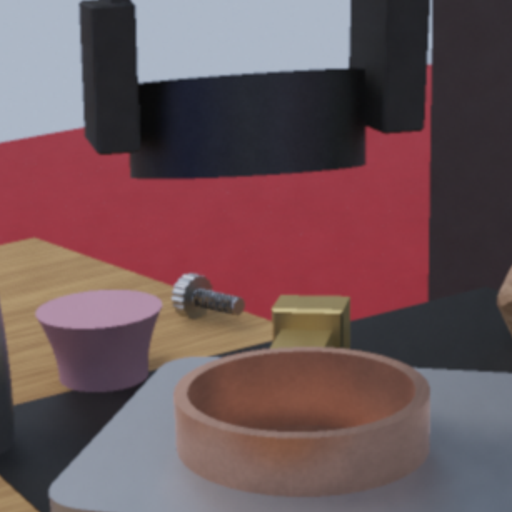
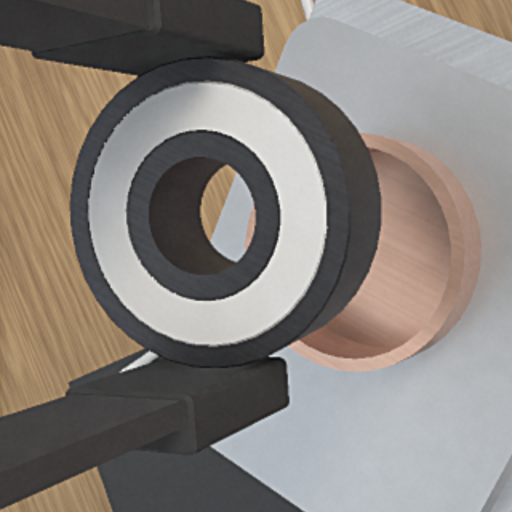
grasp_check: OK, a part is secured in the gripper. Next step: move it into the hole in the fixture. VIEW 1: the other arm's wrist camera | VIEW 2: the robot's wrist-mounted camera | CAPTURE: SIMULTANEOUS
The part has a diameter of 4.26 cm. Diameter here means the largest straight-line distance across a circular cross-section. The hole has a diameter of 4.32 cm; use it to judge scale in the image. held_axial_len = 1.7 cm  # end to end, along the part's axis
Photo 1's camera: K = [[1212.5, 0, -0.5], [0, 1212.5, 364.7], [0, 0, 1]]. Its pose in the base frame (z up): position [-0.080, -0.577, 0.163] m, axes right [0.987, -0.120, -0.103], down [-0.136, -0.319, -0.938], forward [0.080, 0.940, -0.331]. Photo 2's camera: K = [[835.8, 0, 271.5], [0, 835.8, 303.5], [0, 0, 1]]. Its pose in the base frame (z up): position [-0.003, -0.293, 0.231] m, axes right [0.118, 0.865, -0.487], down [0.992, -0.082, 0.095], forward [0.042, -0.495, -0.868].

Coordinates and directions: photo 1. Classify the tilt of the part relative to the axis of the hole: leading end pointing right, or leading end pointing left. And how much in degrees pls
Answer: Left, 1°
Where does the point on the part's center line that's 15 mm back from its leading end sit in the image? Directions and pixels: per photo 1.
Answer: [243, 87]
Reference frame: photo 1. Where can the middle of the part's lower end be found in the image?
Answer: [245, 170]
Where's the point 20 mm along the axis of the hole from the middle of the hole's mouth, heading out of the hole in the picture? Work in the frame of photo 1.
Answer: [296, 289]
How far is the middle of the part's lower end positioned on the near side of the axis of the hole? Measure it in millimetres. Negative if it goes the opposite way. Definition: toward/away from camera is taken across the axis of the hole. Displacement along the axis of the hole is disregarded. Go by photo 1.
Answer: -1
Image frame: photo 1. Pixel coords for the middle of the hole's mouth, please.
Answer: [298, 388]
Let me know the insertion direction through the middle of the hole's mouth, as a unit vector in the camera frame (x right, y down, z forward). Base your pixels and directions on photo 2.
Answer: [0.49, -0.09, 0.87]
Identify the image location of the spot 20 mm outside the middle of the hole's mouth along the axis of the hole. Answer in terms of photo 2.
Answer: [302, 258]
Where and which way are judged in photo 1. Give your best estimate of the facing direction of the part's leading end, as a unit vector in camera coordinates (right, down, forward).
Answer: [0.06, 0.98, 0.19]
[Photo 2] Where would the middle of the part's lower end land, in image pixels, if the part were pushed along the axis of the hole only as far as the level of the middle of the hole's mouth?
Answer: [358, 212]
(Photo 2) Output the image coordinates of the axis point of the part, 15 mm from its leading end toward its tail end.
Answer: [206, 216]
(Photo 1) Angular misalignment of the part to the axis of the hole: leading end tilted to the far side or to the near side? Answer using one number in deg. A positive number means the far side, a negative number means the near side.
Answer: -9
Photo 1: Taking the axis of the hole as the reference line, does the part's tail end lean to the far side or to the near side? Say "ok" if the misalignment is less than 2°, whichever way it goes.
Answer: Far side
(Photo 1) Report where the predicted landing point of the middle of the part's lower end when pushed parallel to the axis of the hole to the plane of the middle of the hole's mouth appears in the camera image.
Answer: [253, 388]
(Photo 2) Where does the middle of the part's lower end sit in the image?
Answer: [247, 212]
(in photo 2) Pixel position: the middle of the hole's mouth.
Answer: [347, 253]
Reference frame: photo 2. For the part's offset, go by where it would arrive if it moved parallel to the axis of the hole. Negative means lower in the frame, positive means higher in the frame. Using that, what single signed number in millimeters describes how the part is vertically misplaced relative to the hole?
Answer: +8 mm
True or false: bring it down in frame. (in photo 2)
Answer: True
